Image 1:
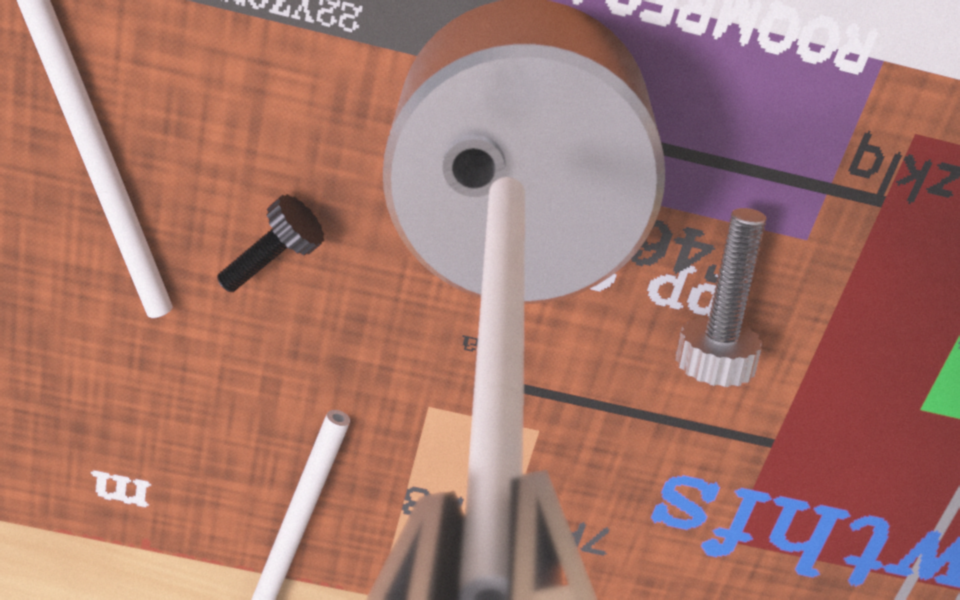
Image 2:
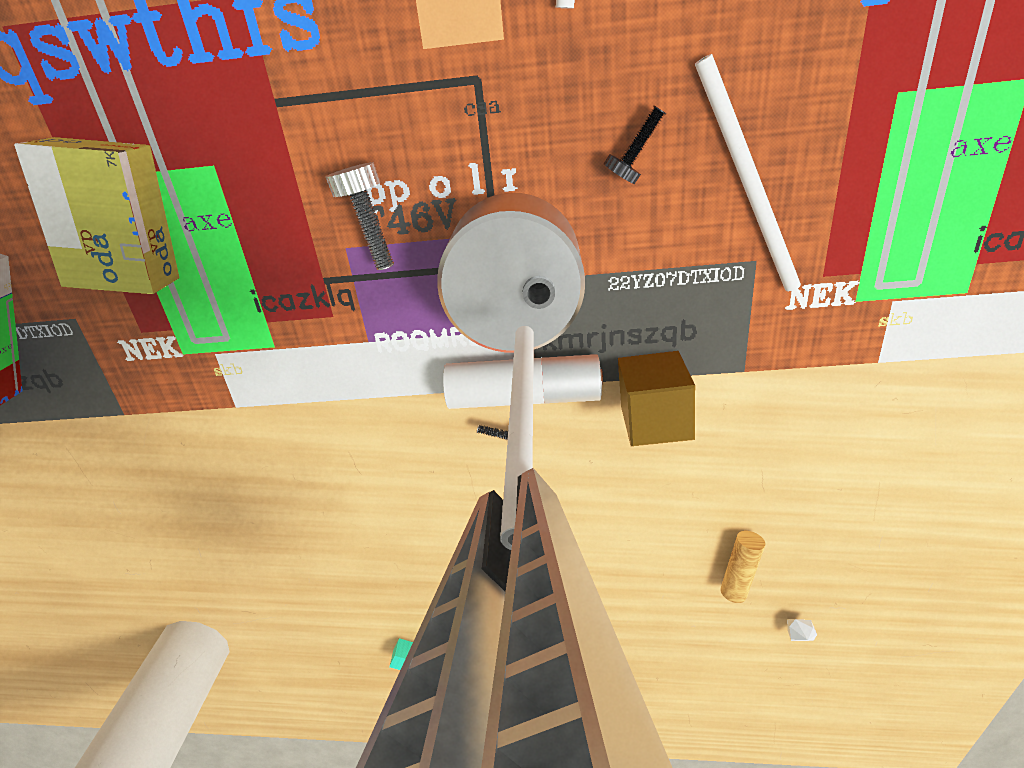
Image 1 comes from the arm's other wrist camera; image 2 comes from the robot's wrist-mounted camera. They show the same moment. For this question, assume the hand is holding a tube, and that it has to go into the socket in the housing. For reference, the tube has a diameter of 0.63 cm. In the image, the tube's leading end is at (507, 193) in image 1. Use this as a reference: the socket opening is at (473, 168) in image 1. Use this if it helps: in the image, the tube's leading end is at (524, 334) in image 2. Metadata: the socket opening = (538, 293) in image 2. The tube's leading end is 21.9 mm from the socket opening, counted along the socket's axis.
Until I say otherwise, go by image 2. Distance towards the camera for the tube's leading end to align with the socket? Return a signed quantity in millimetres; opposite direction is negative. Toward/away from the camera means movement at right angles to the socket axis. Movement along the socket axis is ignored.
6.7
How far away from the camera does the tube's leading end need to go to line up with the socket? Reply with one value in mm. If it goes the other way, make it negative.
-6.7
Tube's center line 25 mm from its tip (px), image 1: (504, 259)
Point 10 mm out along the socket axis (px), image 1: (471, 189)
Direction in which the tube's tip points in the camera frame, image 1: [0.04, -0.50, 0.87]
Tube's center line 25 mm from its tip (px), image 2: (523, 367)
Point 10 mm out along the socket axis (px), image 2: (539, 303)
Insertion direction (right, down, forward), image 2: [0.04, -0.50, 0.87]
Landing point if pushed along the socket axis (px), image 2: (525, 310)
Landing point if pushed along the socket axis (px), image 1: (509, 146)
